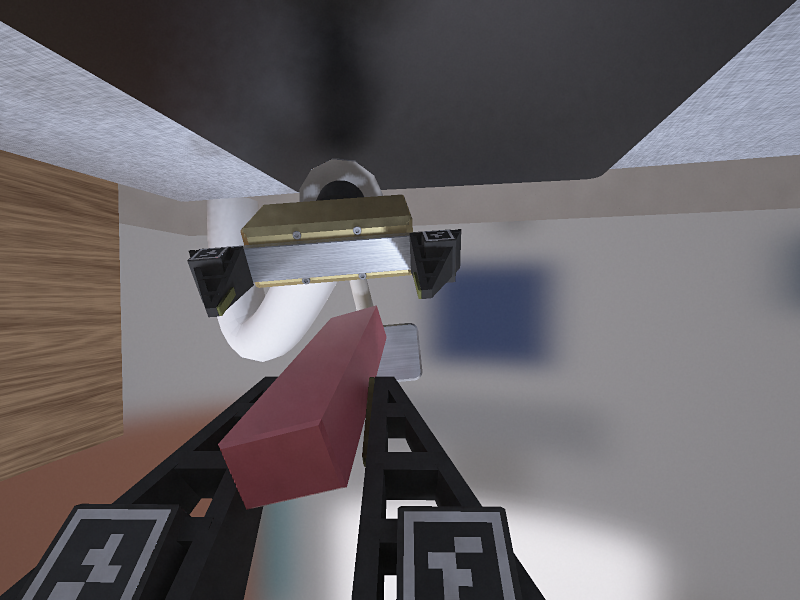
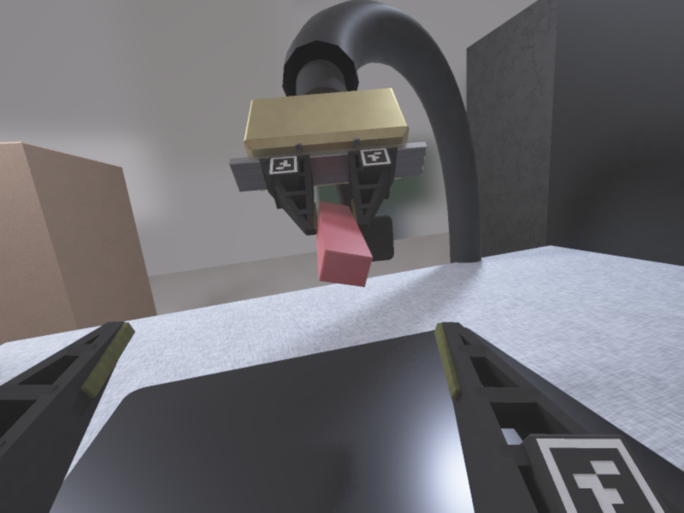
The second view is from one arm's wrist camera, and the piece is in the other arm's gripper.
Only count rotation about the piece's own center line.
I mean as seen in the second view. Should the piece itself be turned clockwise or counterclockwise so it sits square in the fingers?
counterclockwise
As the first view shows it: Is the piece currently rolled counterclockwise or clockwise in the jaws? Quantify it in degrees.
16 degrees counterclockwise
